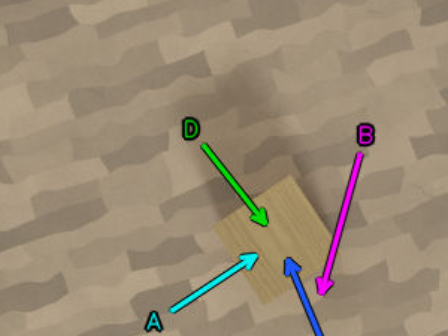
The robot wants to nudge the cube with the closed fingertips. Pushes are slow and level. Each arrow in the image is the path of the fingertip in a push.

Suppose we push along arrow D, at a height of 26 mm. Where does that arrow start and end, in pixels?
From (204, 145) to (264, 223)

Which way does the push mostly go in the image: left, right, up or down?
down

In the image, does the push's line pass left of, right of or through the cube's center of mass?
Through it

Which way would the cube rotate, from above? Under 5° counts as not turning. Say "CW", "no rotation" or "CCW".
no rotation
